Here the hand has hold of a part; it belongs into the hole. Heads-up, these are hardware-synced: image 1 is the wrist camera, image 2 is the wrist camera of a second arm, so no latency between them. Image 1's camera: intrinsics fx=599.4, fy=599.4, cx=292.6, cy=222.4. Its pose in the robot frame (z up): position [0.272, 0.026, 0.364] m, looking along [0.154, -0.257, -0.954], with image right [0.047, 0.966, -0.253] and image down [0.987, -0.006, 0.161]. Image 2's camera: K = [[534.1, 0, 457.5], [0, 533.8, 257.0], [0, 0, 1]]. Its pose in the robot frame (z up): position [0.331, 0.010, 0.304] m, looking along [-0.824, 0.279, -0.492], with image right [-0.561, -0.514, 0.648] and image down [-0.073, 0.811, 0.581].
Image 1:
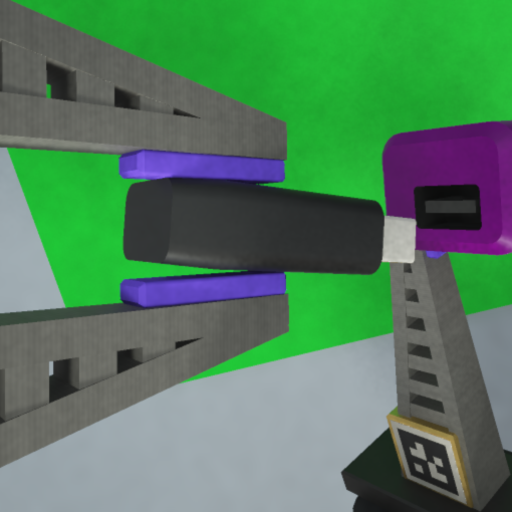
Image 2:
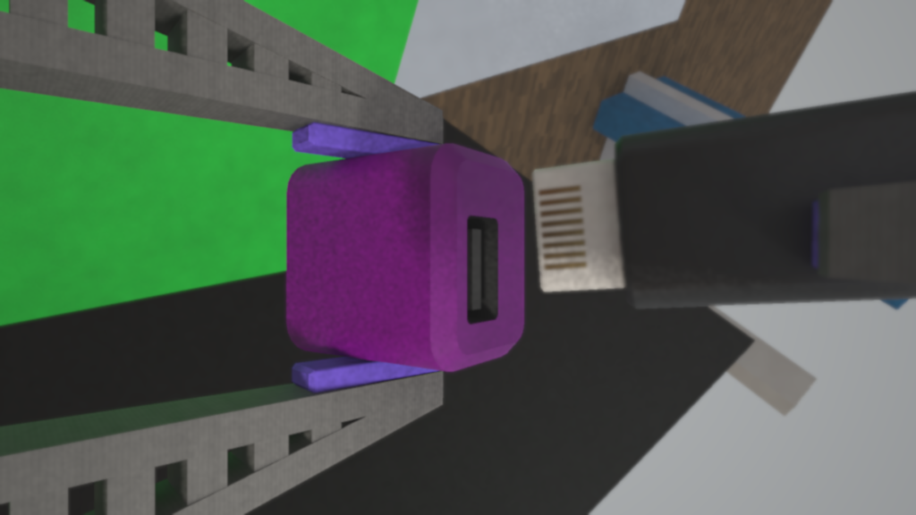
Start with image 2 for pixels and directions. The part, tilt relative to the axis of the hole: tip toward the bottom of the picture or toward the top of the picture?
down
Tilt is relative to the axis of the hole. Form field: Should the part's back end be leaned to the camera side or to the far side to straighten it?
The back end should be leaned 12° to the camera side.
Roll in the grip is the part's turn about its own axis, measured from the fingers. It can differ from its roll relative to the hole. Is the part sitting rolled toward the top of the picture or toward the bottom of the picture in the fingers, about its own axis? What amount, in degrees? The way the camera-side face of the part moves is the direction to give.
0°
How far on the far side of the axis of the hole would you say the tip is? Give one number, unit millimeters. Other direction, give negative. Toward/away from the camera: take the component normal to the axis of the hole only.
-3
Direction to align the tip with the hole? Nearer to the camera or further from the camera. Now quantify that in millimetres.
further, 3 mm
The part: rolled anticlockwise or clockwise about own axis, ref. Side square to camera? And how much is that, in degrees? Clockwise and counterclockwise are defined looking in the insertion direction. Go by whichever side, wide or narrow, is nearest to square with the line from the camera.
clockwise, 2°
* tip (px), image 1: (387, 240)
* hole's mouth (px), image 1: (446, 207)
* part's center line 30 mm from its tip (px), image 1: (182, 223)
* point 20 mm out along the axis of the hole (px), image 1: (342, 227)
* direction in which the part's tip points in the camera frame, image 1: [0.82, 0.08, 0.57]
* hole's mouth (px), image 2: (483, 269)
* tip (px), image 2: (543, 231)
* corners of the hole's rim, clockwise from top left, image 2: (466, 214), (498, 218), (498, 319), (466, 325)
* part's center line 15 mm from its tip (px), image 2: (730, 213)
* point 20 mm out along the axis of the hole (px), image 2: (690, 272)
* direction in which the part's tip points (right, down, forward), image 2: [-0.92, 0.07, 0.38]
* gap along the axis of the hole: 8 mm
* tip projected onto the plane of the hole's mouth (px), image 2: (464, 233)
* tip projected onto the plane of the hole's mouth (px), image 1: (427, 231)
